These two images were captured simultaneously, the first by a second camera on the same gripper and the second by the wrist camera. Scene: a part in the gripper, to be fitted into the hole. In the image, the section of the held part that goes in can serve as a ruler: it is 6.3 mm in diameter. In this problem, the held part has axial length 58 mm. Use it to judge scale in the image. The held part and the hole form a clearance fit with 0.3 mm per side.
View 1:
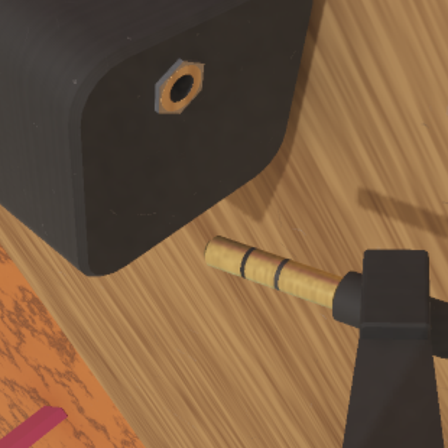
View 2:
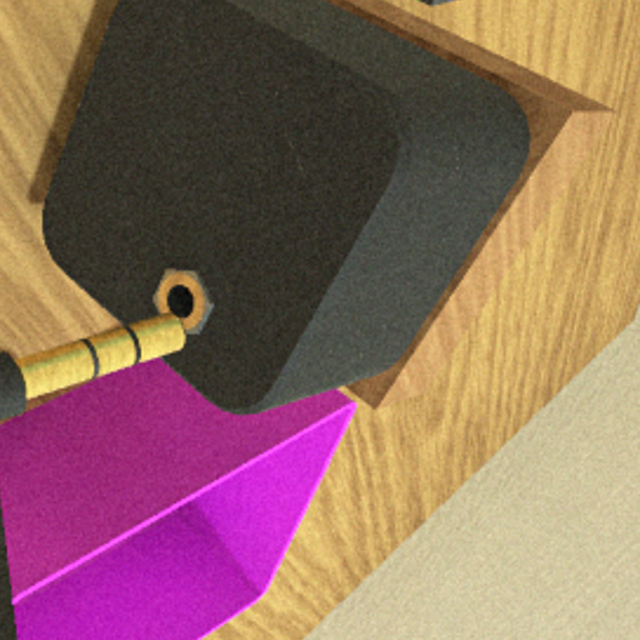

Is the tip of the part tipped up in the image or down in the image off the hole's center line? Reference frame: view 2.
Up
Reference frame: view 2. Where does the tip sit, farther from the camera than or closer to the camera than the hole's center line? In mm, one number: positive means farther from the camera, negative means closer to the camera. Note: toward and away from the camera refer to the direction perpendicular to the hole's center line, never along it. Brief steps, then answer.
View 2: tip at (177, 329), hole at (180, 301)
View 1: tip at (210, 249), hole at (181, 88)
Let g be the gap along the axis, d the offset away from view 2's camera, and s the offset downward in view 2
s ≈ 4.8 mm
In view 2 it looks 1.3 mm out along the axis: 0.64 g + 0.76 d - 0.01 s = 1.3
In view 1 it looks 22.3 mm out along the axis: 0.86 g - 0.03 d - 0.51 s = 22.3
Solving: g = 28.0 mm, d = -21.8 mm
Answer: -21.8
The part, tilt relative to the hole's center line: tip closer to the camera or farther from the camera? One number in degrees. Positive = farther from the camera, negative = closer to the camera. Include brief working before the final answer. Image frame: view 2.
If it were straight, the part would be seen about 41° from end-on
It's seen about 59° from end-on
Its back end leans 59 - 41 = 18° farther from the camera, so its tip points closer to the camera
Answer: -18
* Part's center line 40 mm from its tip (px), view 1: (392, 312)
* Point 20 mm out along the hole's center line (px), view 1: (253, 141)
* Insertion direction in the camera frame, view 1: [-0.79, -0.59, 0.19]
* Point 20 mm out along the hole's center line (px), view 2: (110, 314)
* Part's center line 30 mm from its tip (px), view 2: (11, 382)
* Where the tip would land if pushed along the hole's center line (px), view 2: (279, 307)
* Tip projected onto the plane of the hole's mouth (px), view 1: (110, 169)
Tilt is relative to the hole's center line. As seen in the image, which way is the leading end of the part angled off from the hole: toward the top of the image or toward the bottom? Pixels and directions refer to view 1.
bottom
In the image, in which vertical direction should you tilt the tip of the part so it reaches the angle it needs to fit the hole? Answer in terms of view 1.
Up
